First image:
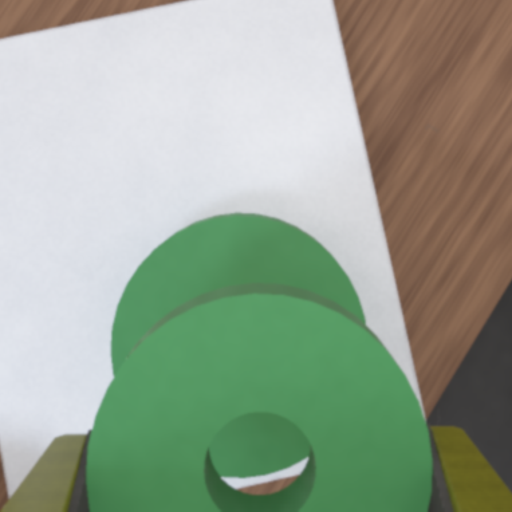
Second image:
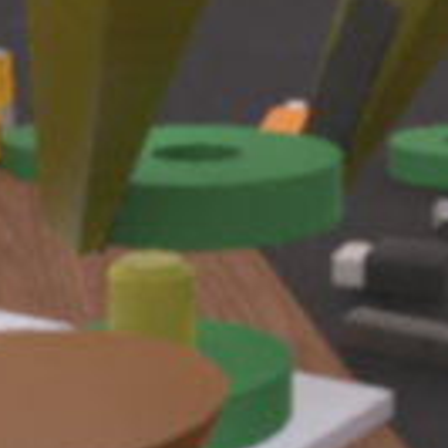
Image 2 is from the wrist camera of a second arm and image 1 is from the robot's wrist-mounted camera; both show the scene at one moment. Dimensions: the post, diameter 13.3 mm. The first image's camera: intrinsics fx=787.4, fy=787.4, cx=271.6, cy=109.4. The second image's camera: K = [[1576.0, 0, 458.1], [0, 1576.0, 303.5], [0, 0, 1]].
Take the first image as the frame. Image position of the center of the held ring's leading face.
[259, 442]
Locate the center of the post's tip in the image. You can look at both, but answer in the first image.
[237, 370]
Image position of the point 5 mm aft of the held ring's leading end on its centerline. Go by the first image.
[259, 455]
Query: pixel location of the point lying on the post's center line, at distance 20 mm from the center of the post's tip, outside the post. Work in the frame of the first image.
[233, 412]
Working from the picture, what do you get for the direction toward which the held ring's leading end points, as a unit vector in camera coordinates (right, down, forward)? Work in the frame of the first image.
[-0.02, 0.07, 1.00]
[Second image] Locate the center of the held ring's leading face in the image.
[198, 215]
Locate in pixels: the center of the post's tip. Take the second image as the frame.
[150, 259]
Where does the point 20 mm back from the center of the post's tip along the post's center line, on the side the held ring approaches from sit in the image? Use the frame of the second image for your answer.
[146, 133]
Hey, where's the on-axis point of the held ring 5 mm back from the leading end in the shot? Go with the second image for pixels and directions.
[197, 183]
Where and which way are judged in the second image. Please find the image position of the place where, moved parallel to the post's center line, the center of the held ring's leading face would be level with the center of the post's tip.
[200, 264]
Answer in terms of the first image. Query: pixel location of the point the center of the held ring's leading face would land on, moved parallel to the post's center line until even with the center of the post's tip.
[259, 423]
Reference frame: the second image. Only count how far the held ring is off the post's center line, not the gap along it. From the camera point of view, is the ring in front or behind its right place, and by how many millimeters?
In front, 4 mm
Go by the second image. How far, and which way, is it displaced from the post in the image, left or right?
8 mm right
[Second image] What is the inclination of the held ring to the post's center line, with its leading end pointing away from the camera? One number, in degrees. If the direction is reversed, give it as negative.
0
